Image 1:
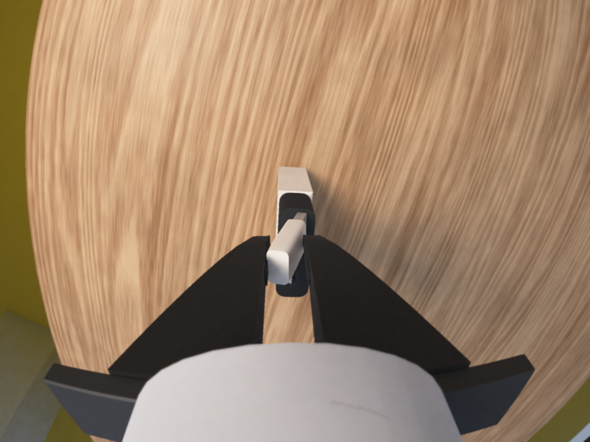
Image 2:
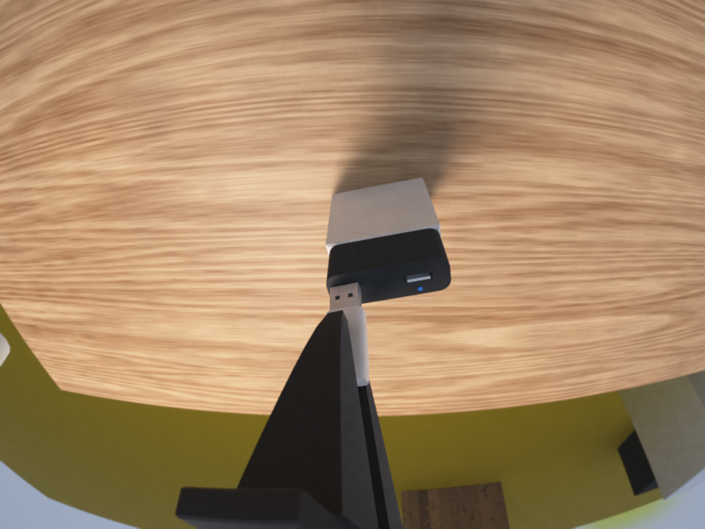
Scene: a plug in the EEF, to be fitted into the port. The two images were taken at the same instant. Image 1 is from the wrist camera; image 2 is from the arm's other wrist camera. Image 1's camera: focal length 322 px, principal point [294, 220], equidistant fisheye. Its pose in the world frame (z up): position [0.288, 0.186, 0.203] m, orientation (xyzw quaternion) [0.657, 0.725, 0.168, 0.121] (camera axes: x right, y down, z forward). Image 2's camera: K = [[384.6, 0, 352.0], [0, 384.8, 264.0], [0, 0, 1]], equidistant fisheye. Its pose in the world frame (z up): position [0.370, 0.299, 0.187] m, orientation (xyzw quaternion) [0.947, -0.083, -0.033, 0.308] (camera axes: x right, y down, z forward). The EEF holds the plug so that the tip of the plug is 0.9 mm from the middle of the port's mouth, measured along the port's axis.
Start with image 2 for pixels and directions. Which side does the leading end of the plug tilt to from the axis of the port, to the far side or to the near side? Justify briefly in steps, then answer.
If it were straight, the plug would be seen about 40° from end-on
It's seen about 55° from end-on
Its rear end leans 55 - 40 = 15° to the far side, so its leading end points to the near side
=> near side

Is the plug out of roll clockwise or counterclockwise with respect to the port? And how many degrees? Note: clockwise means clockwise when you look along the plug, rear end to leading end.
counterclockwise, 4°

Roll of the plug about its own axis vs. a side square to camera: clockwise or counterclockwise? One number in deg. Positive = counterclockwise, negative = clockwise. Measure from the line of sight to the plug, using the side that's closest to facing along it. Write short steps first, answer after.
Across its leading end, its midline runs from [331, 290] to [359, 284]
Square to the camera, that would run from [330, 288] to [360, 287]
So it's rolled about 16° counterclockwise
=> 16
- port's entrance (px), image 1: [292, 276]
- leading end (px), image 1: [301, 224]
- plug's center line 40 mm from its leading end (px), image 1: [278, 266]
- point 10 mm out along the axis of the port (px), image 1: [293, 288]
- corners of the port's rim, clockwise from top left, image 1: [288, 266], [297, 266], [296, 286], [287, 286]
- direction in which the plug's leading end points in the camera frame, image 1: [0.23, -0.36, 0.90]
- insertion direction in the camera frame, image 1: [-0.04, -0.40, 0.91]
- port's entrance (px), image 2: [418, 278]
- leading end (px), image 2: [345, 287]
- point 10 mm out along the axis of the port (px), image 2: [422, 294]
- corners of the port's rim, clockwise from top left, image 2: [403, 276], [433, 271], [434, 280], [404, 285]
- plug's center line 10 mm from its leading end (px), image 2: [345, 308]
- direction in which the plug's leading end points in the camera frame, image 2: [-0.03, -0.78, 0.62]
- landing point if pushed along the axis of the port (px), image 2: [345, 286]
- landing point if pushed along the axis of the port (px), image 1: [301, 223]

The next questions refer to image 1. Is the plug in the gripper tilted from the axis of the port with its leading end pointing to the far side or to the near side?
far side

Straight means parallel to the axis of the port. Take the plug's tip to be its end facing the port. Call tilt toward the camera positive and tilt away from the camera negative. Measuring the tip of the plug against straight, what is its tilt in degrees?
-3°
